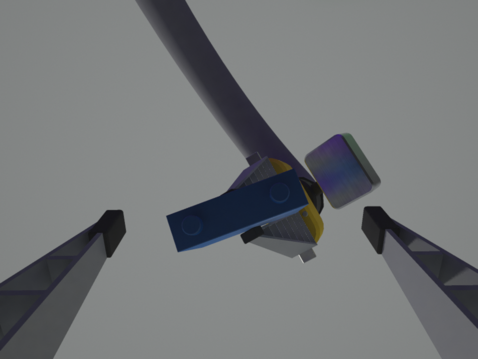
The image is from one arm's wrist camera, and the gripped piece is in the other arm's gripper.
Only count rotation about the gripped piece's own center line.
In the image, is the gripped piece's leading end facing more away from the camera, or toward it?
Toward
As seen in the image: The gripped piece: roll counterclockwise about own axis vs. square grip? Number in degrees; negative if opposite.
-8
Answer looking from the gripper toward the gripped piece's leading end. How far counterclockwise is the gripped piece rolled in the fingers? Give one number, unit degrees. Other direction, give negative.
8
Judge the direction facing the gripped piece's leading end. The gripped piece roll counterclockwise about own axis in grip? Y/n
No
